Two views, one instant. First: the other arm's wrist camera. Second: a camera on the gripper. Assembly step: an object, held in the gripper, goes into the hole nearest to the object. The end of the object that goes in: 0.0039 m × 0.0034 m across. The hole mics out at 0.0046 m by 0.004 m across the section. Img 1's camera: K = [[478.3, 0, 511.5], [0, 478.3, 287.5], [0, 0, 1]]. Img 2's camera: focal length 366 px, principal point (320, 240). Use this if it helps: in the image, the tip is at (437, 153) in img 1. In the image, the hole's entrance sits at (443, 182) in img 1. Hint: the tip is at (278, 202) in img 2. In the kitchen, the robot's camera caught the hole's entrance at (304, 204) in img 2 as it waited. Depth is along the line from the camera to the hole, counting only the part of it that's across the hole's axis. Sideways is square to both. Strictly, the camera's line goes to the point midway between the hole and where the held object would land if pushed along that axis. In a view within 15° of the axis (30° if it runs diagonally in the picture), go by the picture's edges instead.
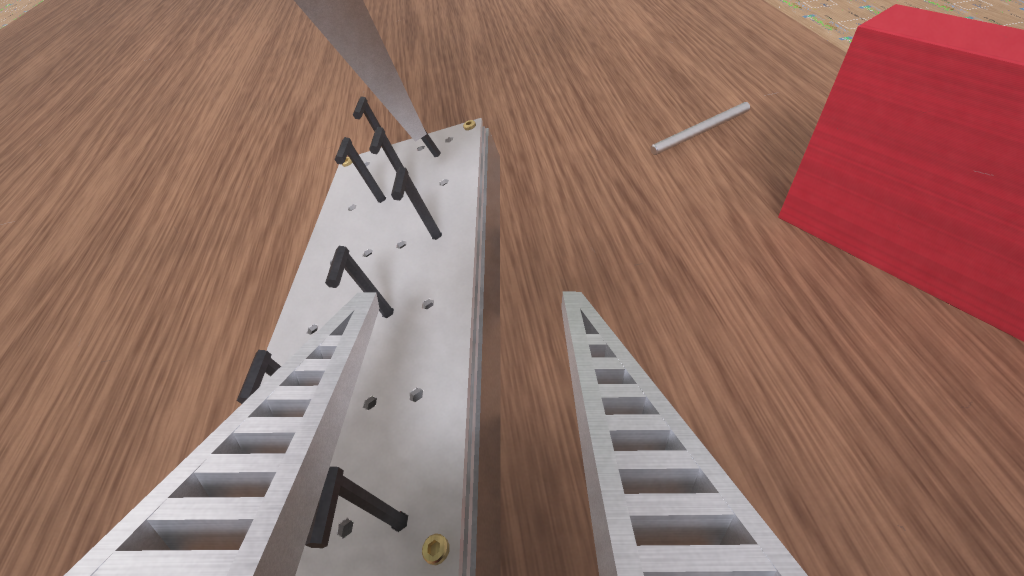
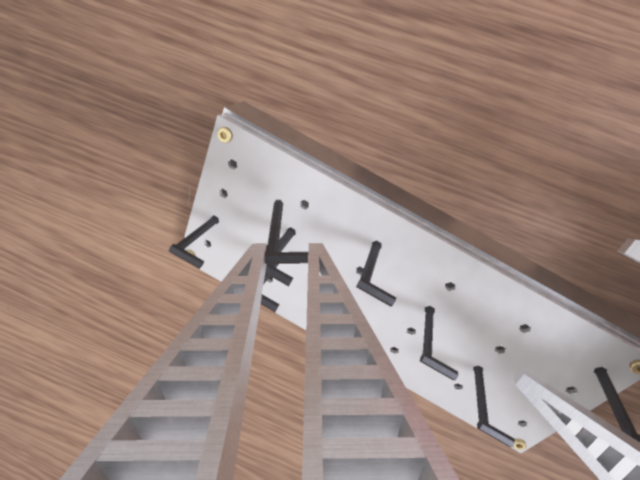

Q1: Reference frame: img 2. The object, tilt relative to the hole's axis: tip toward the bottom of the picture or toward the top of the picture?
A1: up
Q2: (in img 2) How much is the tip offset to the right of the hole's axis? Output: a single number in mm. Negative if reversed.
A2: -7
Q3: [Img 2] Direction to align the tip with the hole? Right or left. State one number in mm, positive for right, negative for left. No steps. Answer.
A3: 7
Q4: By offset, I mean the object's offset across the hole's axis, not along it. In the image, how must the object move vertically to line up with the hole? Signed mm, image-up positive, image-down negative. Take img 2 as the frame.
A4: -4 mm
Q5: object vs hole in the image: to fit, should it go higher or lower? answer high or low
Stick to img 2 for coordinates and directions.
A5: low
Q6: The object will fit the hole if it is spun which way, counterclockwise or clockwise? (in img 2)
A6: clockwise
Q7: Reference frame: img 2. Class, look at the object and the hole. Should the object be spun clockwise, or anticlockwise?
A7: clockwise
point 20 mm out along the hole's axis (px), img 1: (423, 142)
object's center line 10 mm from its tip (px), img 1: (426, 139)
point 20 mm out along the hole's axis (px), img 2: (286, 225)
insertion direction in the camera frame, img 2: [0.29, -0.46, 0.84]
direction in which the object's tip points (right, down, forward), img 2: [-0.02, -0.60, 0.80]
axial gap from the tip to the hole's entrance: 9 mm
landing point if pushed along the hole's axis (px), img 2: (287, 194)
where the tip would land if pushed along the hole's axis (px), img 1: (445, 171)
